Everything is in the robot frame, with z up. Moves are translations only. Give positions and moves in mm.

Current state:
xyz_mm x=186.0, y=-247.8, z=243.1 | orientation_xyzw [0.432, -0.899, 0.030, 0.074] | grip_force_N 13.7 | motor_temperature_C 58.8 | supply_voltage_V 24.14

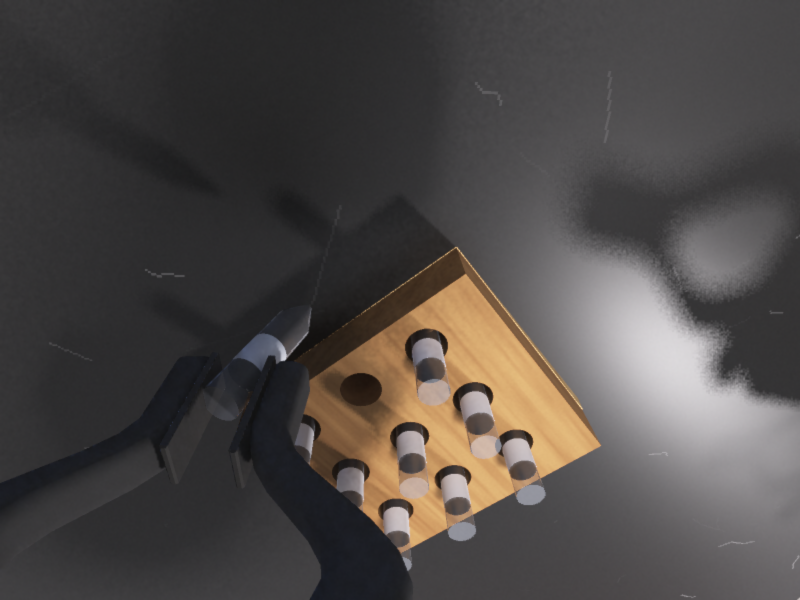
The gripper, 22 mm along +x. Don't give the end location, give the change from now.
x=22.0, y=0.0, z=0.0
